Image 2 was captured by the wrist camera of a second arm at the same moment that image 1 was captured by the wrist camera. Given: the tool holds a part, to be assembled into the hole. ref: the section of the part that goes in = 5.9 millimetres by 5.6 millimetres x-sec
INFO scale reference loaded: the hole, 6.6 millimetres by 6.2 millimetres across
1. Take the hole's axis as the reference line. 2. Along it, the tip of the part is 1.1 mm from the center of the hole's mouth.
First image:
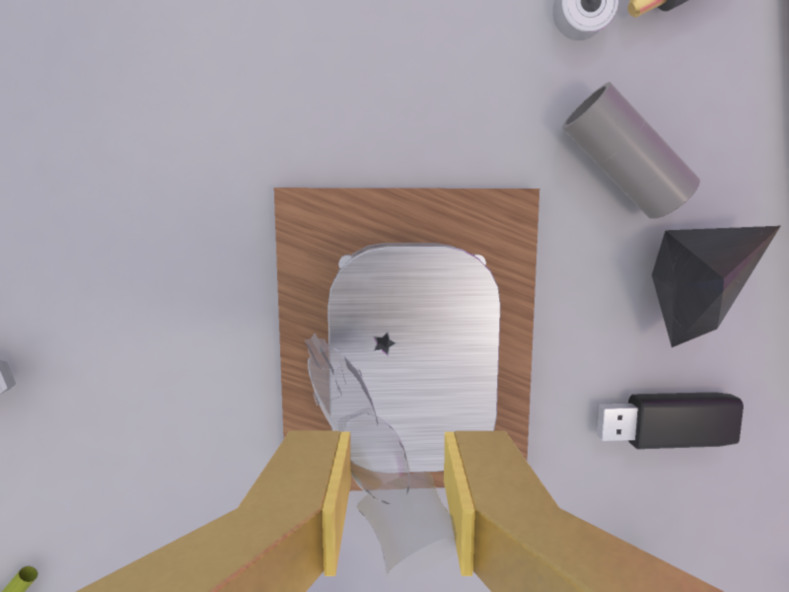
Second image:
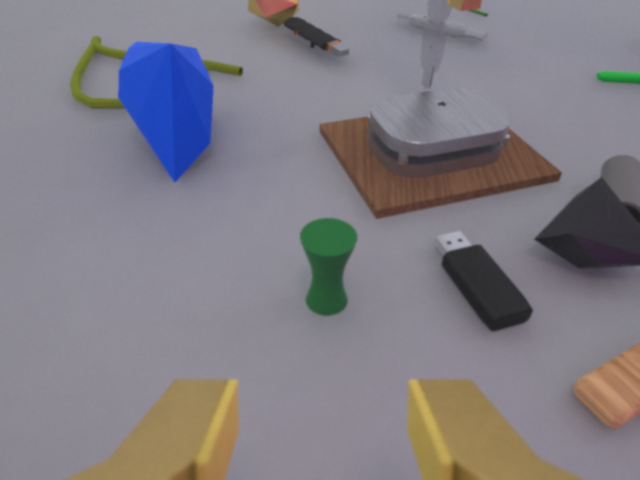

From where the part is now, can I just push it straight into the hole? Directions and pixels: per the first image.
Not yet. Tilt the part's back end 17 degrees to the left and 10 degrees toward the top of the picture, pivoting on its tip. Roll it 14 degrees clockwise, as seen from its back end. Move the part 20 mm to the right and 1 mm toward the bottom of the picture. Then guide it straight in.
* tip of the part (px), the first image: (314,342)
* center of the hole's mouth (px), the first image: (384,343)
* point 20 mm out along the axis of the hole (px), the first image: (387,364)
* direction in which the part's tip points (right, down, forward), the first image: [-0.36, -0.32, 0.87]
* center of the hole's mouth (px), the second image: (441,103)
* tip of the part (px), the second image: (426,85)
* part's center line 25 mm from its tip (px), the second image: (432,49)
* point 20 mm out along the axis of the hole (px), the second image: (448,67)
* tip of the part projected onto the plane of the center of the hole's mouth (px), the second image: (426,87)
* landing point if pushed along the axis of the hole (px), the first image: (314,341)
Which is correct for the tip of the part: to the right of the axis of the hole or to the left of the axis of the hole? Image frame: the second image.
left
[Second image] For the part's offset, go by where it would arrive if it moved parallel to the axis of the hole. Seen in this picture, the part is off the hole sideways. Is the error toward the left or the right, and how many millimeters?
Toward the left, 10 mm
